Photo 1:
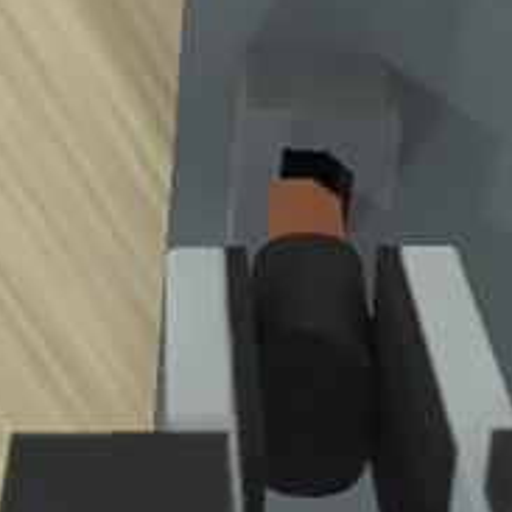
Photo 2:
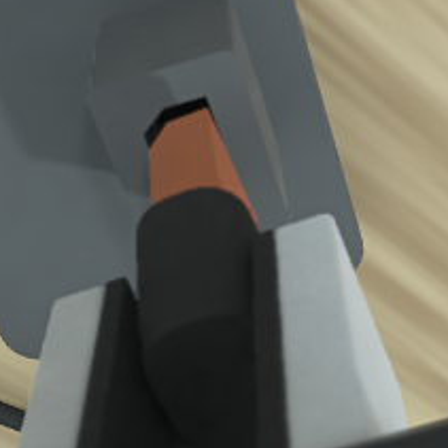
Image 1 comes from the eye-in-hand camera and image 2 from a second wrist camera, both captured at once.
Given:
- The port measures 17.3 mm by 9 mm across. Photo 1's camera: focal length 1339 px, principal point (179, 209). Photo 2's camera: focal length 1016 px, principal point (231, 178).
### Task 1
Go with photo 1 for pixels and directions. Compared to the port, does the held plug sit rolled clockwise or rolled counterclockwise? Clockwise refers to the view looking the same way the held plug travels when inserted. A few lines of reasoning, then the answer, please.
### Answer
Across its tip, its midline runs from (268, 240) to (337, 242)
Matched to the port, that would run from (268, 238) to (337, 244)
So it's rolled about 4° counterclockwise
Answer: Counterclockwise
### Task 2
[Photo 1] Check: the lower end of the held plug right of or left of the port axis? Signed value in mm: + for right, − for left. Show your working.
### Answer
Tip at (303, 241), port at (311, 214)
Gap along the axis ≈ 5.2 mm
Pushed straight in, it lands at (300, 221)
Its miss has a component of 11.6 px left
Scale that way ≈ 8.11 px/mm
Offset = 11.6 / 8.11 = 1.4 mm
Answer: -1.4
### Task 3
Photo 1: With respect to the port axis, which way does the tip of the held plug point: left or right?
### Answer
Right
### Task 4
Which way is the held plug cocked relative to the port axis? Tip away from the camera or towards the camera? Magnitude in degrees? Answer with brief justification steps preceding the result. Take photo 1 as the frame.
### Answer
Tip at (303, 241)
30 mm back along its center line: (307, 373)
If it were straight, that would be at (319, 384)
The difference has a component of 12.0 px towards the camera
At about 8.27 px/mm, that's 12.0 / 8.27 = 1.5 mm
Its tail end leans asin(1.5 / 30) = 3° that way, so its tip points away from the camera
Answer: 3 degrees away
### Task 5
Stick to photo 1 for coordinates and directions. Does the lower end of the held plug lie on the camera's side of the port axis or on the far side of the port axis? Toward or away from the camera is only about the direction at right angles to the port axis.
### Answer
Far side
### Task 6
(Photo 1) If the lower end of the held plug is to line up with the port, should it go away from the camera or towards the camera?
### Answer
Towards
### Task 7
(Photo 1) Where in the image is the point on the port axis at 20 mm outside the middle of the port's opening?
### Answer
(322, 297)
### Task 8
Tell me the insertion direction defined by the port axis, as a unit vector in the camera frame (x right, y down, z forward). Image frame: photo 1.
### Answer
[0.03, -0.46, 0.89]
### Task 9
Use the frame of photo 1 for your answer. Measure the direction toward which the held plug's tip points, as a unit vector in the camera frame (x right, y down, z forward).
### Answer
[0.07, -0.42, 0.91]
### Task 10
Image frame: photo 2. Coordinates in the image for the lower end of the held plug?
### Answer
(199, 175)
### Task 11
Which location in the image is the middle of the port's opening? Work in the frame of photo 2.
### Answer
(192, 164)
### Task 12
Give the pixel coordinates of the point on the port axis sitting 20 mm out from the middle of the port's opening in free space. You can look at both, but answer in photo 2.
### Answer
(194, 256)
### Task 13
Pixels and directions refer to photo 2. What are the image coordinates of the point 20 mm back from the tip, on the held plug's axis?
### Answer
(213, 276)
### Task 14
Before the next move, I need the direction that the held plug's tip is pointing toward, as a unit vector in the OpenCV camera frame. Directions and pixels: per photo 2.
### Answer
[-0.10, -0.53, 0.84]
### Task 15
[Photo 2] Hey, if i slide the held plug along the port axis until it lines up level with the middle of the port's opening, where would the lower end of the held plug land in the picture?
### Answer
(199, 154)
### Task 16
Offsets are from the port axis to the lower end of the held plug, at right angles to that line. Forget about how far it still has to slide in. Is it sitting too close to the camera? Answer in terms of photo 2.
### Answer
Yes
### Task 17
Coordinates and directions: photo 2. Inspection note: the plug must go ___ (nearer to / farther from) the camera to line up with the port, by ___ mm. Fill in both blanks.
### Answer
Farther from, 1.5 mm
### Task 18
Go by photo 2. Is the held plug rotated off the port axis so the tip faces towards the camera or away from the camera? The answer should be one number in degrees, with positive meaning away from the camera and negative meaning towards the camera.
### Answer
-2
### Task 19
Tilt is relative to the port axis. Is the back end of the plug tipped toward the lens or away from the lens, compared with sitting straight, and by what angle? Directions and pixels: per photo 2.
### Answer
Away from the lens, 2°
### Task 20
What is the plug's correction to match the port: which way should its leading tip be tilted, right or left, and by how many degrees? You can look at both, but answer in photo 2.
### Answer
Right, 3 degrees
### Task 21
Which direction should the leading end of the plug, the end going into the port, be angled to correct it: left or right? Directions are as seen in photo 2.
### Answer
right
